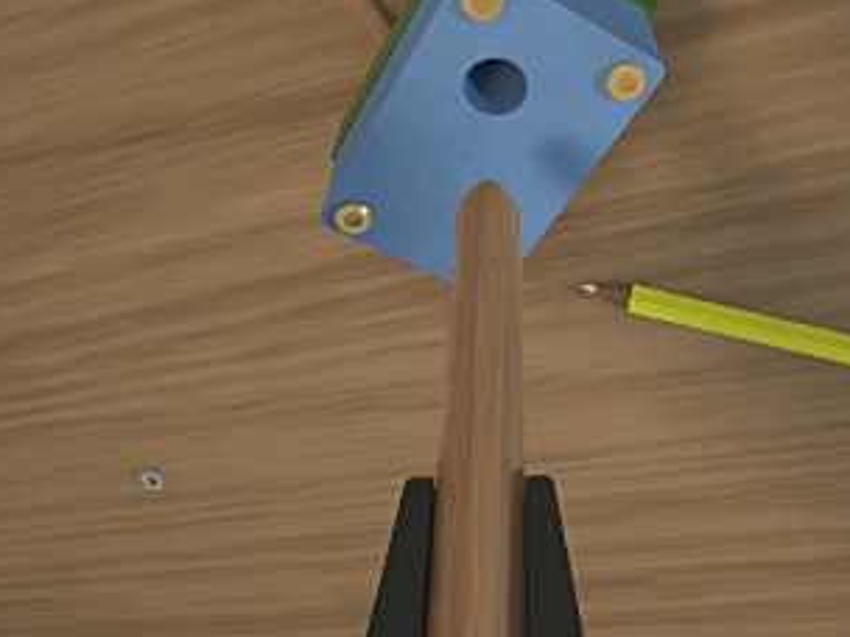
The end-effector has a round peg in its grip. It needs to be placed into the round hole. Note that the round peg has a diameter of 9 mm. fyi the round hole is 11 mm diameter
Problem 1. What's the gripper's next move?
Shift the round peg 0.9 mm right. Then guide it straight in.
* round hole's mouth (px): (495, 88)
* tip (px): (488, 193)
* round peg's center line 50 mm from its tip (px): (481, 471)
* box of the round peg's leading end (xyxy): [472, 179, 504, 206]
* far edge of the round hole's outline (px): (495, 116)
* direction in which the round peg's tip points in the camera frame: [-0.01, -0.63, 0.78]
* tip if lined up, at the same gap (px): (494, 190)
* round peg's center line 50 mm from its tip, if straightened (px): (483, 470)
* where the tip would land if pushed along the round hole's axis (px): (490, 90)
